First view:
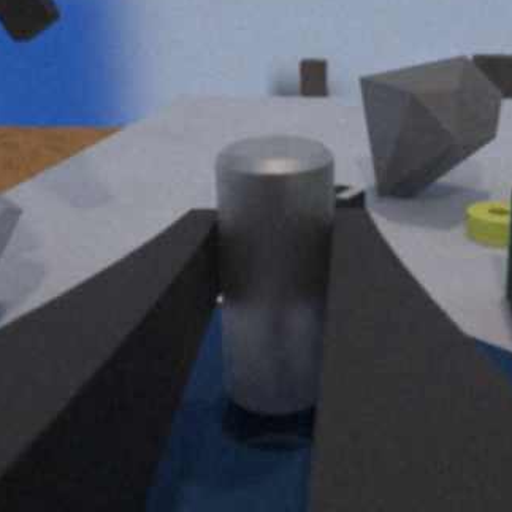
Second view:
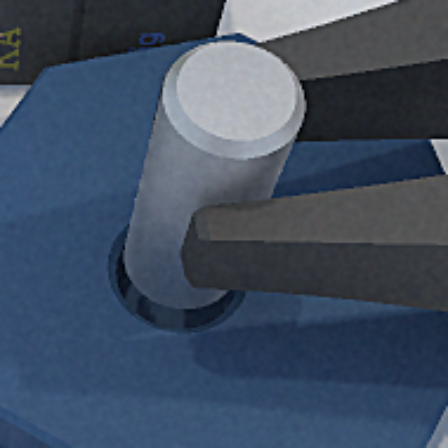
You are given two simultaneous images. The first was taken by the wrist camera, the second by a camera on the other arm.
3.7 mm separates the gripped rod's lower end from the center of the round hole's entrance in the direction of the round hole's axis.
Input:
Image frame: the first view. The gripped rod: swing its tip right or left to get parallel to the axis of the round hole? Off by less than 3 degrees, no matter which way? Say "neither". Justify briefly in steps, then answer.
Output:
Tip at (280, 385)
50 mm back along its center line: (275, 163)
If it were straight, that would be at (275, 163)
The difference has a component of 0.0 px right
At about 5.05 px/mm, that's 0.0 / 5.05 = 0.0 mm
Its top leans asin(0.0 / 50) = 0° that way
Final answer: neither
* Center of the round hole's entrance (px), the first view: (283, 401)
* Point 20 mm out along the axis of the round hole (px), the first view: (281, 318)
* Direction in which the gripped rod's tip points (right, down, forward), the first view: [0.00, 0.98, 0.22]
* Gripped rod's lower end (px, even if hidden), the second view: (179, 263)
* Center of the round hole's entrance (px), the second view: (178, 270)
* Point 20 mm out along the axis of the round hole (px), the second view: (196, 216)
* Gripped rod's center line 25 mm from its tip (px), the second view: (202, 192)
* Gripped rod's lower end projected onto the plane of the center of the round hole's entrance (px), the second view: (176, 272)
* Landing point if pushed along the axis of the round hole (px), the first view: (281, 400)
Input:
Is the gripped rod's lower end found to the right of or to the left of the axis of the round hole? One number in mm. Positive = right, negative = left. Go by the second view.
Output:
-0.2
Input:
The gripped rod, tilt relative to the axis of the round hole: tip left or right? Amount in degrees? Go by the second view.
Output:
0 degrees
